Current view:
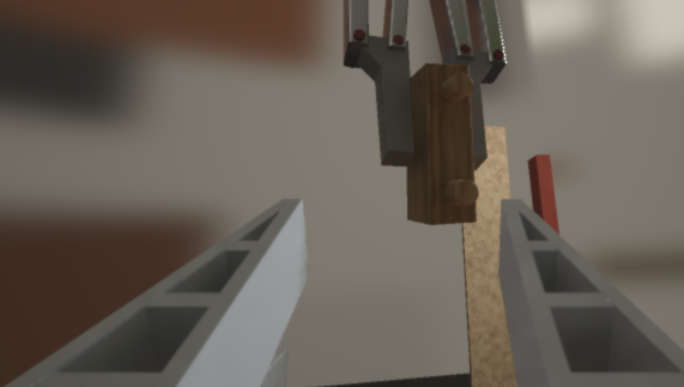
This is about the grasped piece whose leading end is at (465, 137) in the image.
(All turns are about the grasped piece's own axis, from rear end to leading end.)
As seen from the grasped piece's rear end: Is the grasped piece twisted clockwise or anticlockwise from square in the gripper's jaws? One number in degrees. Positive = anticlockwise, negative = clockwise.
-4.2

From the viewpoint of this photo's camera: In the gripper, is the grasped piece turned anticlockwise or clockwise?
anticlockwise

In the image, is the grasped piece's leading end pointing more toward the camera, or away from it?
toward

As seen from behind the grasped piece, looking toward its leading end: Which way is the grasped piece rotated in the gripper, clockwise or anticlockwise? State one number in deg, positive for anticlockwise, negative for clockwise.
-4.2
